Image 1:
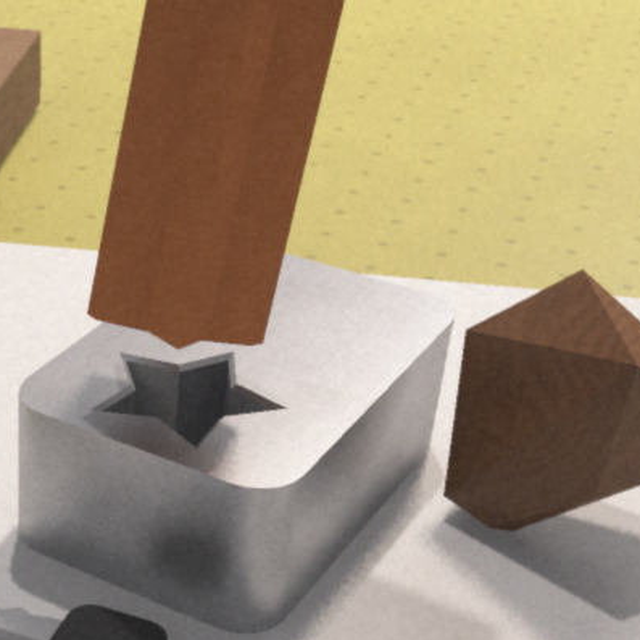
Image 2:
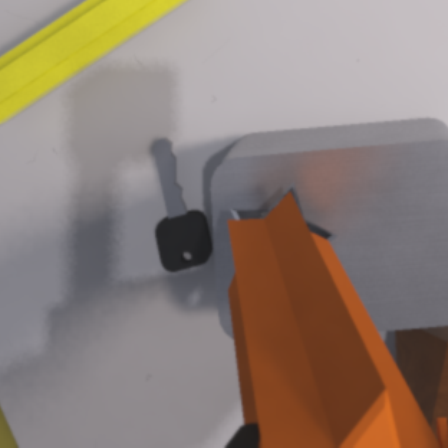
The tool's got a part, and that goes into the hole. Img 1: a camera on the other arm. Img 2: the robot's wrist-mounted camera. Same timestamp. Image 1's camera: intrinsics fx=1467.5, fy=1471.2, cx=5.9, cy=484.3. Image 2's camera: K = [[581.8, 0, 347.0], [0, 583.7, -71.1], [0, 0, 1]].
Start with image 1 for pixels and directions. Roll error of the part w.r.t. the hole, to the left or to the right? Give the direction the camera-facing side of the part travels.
left

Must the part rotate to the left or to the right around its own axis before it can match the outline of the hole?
right

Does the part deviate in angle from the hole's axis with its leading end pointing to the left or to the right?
left

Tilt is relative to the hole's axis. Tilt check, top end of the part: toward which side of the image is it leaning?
Right

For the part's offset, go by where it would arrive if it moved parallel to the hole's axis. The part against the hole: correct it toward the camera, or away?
toward the camera

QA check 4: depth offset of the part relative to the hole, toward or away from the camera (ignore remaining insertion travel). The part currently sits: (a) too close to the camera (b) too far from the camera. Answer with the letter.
b

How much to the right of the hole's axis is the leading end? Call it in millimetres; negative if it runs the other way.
-3.4

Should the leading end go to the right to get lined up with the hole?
yes

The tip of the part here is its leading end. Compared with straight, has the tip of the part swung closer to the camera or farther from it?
closer

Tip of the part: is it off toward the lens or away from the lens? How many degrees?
Toward the lens, 13°

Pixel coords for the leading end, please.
[171, 326]

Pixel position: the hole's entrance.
[185, 392]

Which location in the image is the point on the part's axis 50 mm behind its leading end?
[231, 46]

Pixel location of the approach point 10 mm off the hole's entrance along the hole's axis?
[188, 345]

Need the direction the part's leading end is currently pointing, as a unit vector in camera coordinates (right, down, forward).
[-0.16, 0.91, 0.38]

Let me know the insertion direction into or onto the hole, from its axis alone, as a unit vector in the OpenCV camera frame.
[0.00, 0.82, 0.57]

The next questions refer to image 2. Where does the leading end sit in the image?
[273, 246]

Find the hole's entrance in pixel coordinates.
[279, 241]

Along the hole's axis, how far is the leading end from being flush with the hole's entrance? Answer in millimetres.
13.0 mm

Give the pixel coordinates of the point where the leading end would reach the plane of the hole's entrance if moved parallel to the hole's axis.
[278, 229]

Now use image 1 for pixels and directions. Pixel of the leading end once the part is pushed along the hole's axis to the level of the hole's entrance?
[167, 387]

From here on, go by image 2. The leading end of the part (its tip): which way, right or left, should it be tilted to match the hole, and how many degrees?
Right, 15°

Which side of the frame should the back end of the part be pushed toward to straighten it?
Left
